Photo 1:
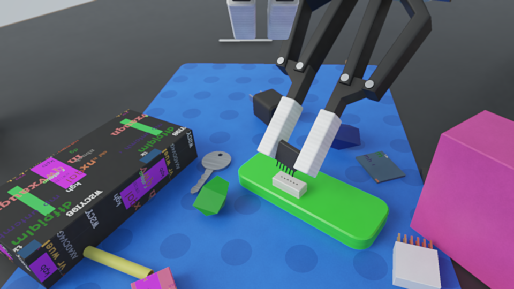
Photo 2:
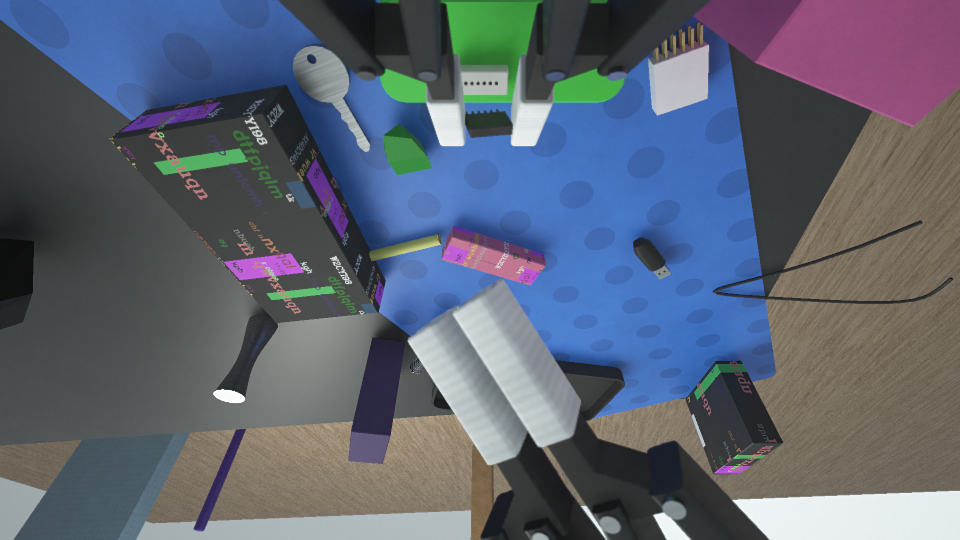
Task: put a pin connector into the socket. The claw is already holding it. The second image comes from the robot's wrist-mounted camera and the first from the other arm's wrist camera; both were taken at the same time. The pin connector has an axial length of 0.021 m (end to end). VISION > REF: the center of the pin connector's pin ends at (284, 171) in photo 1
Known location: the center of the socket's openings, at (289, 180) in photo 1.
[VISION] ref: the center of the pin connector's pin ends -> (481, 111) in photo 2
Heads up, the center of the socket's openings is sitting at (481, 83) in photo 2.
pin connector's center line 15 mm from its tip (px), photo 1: (289, 154)
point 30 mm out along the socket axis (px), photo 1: (289, 145)
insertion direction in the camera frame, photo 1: [0.05, 0.80, 0.60]
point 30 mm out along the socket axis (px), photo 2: (481, 115)
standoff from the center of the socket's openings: 12.7 mm
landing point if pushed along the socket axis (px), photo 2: (481, 98)
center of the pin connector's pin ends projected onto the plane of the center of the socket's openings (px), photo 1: (284, 185)
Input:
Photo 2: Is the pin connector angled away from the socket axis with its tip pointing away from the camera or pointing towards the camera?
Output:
away
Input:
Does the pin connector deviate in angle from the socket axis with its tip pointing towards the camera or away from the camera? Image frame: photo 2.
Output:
away
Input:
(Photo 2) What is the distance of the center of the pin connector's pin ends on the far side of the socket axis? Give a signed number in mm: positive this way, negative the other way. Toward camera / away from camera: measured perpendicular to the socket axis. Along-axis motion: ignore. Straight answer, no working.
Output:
6.2
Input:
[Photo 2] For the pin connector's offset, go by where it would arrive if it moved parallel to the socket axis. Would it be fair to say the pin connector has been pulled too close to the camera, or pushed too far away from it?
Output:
pushed
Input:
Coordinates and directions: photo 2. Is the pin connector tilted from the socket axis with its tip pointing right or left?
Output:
left
